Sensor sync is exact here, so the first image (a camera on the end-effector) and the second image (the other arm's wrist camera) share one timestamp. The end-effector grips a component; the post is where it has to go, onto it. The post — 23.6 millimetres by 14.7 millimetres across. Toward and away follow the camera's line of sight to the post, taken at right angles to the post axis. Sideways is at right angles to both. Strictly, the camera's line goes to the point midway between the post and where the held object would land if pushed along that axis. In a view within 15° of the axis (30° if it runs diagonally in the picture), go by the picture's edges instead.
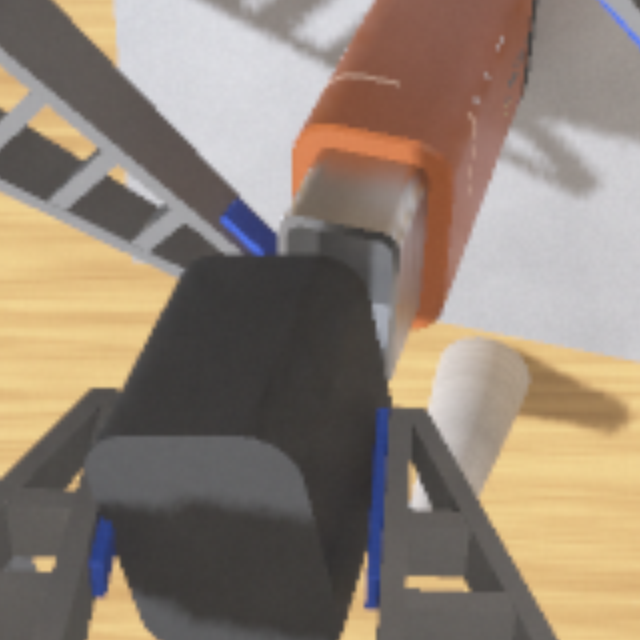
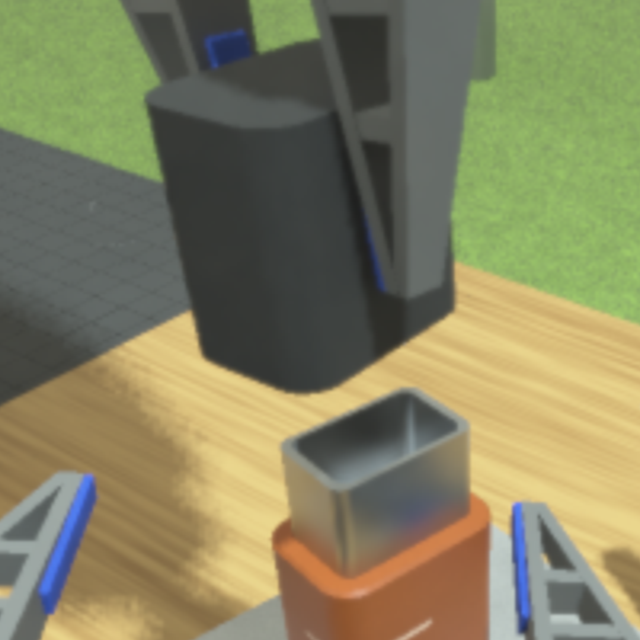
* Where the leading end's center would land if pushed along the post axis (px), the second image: (345, 450)
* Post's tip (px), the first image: (337, 304)
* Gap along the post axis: 18.9 mm
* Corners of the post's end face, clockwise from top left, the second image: (273, 444), (410, 383), (476, 426), (337, 495)
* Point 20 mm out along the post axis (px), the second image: (367, 305)

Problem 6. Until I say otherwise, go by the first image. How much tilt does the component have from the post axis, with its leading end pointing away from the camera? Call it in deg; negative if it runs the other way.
1
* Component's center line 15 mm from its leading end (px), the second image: (317, 210)
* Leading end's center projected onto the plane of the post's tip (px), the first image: (338, 268)
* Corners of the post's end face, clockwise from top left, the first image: (279, 212), (401, 236), (391, 389), (278, 366)
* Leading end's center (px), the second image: (333, 327)
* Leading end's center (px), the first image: (293, 365)

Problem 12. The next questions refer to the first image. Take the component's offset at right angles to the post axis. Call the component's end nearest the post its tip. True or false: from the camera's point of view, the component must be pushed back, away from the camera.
True

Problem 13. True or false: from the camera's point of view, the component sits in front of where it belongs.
True

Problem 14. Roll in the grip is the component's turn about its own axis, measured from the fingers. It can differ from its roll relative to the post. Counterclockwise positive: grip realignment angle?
-12°

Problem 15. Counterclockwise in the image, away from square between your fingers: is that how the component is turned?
Yes
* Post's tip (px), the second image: (376, 435)

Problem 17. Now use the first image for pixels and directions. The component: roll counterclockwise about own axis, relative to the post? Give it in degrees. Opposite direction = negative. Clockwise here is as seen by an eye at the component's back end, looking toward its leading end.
12

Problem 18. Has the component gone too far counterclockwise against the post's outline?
Yes
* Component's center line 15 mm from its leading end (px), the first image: (258, 453)

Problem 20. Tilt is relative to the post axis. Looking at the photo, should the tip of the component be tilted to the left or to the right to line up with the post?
To the right.

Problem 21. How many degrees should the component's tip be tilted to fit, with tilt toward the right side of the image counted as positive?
2°
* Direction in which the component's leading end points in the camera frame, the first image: [0.09, -0.65, 0.76]

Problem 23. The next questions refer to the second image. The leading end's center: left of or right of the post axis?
Left
